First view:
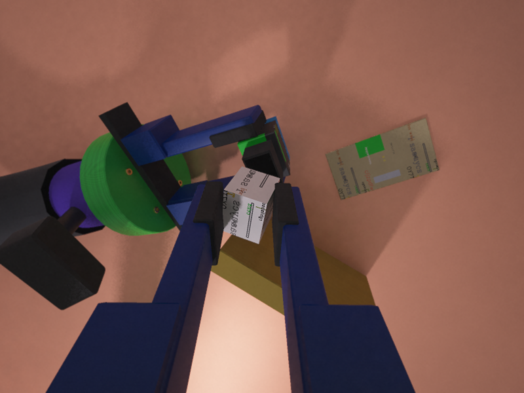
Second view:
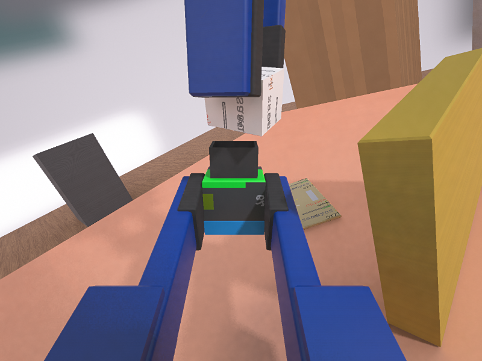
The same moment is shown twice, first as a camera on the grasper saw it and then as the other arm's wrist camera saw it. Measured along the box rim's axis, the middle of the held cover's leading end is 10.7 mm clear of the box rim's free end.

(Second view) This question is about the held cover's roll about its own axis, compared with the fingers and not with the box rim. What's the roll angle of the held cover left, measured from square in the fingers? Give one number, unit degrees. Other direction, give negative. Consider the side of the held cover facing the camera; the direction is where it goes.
7
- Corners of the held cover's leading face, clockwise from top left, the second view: [207, 125], [231, 110], [281, 119], [261, 136]
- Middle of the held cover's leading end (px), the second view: [244, 122]
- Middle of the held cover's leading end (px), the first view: [257, 192]
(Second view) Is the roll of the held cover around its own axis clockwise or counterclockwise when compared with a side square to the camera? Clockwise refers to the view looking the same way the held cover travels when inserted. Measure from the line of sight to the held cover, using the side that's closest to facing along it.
Clockwise
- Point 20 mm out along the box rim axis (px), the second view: [233, 99]
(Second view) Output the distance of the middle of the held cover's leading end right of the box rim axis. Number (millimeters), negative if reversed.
5.0
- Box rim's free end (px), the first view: [263, 172]
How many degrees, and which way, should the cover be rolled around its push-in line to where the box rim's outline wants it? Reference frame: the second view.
30° counterclockwise.
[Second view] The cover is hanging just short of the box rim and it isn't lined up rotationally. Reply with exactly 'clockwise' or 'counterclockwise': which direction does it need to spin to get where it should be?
counterclockwise
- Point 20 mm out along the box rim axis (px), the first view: [260, 192]
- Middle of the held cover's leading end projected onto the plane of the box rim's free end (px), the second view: [244, 145]
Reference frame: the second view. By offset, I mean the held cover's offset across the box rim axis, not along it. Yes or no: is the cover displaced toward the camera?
Yes
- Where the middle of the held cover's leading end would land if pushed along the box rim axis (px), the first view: [258, 182]
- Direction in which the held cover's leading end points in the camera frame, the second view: [0.04, 0.81, 0.59]
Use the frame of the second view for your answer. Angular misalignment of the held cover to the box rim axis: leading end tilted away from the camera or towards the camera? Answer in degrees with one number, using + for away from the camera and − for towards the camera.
15
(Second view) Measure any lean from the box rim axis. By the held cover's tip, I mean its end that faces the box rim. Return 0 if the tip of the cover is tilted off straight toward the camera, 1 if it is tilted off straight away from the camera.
1
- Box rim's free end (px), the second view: [234, 143]
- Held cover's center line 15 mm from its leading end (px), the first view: [247, 210]
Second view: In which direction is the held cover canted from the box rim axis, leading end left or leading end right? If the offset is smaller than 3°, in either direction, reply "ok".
ok
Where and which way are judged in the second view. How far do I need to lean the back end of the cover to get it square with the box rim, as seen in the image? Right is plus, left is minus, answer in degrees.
2°
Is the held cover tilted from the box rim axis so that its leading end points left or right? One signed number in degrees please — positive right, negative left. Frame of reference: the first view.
14
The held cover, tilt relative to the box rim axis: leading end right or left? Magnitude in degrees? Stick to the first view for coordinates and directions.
14° right
